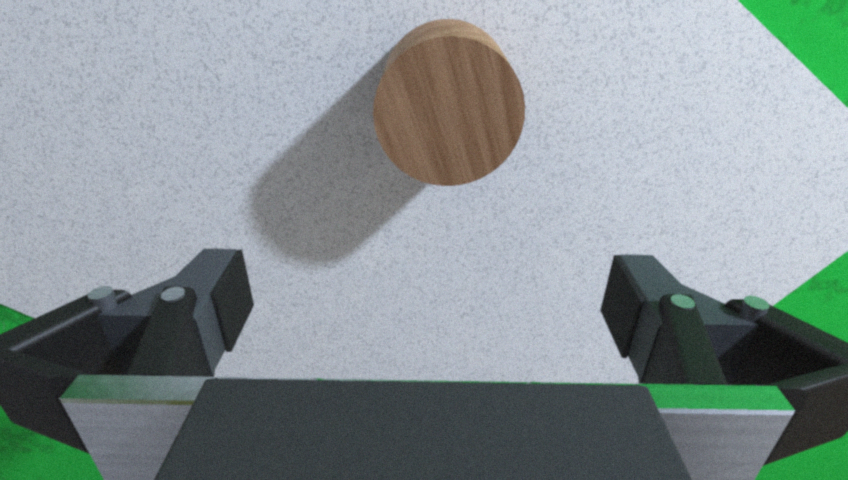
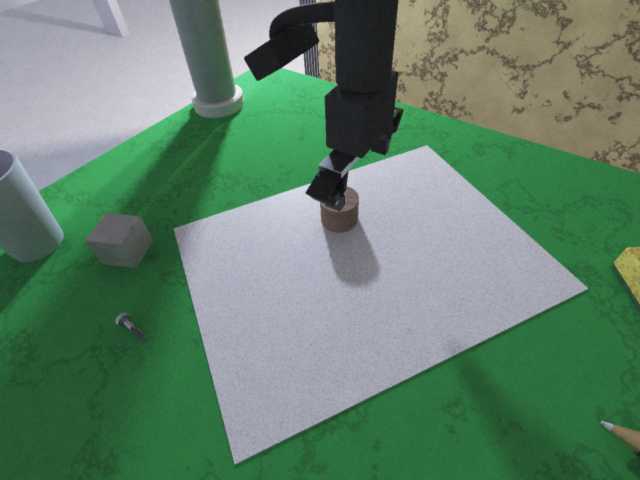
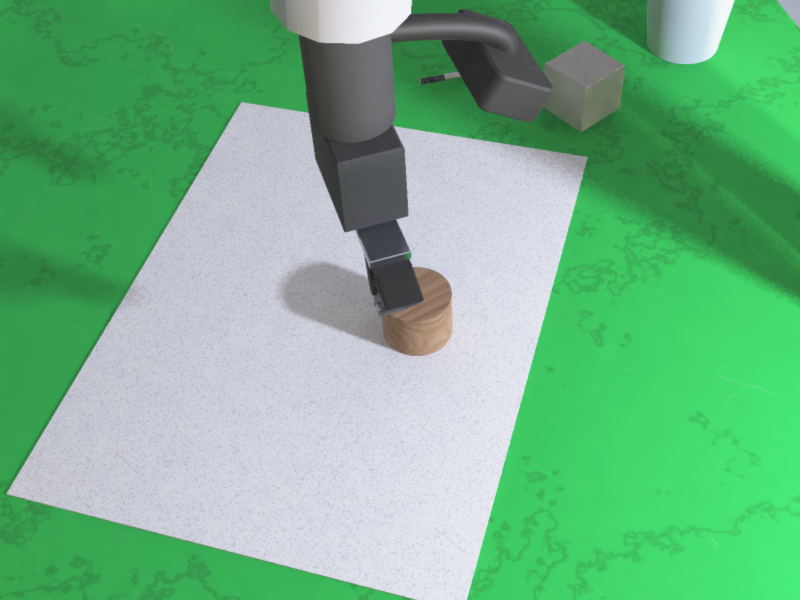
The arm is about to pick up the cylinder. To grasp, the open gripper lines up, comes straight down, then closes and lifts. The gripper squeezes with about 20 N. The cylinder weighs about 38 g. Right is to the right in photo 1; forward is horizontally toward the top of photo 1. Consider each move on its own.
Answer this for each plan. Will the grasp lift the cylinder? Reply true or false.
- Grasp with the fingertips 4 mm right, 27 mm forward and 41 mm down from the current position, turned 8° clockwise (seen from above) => false
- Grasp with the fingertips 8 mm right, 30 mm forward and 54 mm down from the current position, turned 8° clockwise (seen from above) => true
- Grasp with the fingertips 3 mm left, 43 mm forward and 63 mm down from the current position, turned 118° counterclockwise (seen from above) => true
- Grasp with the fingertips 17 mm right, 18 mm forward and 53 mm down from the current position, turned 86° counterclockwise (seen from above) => true
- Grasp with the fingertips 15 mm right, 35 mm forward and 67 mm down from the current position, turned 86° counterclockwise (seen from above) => true
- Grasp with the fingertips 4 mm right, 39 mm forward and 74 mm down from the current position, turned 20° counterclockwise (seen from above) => true
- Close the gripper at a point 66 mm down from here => false
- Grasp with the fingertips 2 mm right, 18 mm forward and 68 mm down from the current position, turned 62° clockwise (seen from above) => true
